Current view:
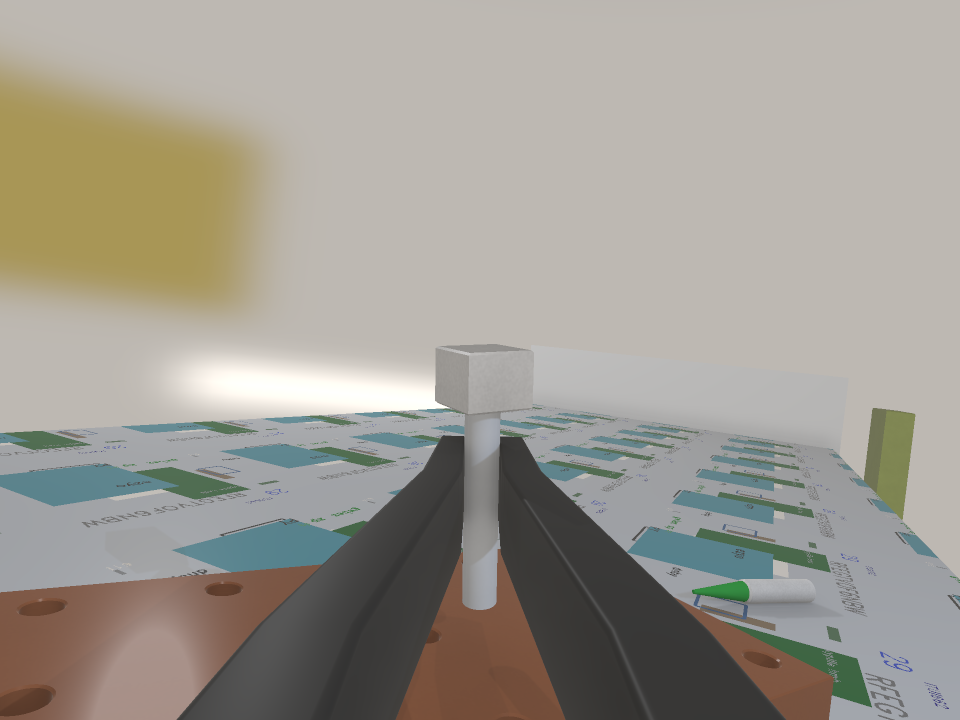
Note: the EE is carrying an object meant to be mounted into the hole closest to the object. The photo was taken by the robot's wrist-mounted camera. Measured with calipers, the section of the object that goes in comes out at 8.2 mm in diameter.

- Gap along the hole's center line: 10 mm
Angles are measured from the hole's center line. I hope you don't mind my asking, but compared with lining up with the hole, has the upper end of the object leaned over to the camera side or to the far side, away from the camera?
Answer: Camera side
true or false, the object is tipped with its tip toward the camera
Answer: false
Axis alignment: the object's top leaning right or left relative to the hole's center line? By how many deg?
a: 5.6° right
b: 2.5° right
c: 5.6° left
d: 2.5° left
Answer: c
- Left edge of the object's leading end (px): (462, 600)
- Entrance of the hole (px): (422, 634)
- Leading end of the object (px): (479, 600)
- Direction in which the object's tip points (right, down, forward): [-0.02, 0.99, 0.12]
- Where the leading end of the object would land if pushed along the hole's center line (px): (474, 640)
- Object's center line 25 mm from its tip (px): (481, 499)
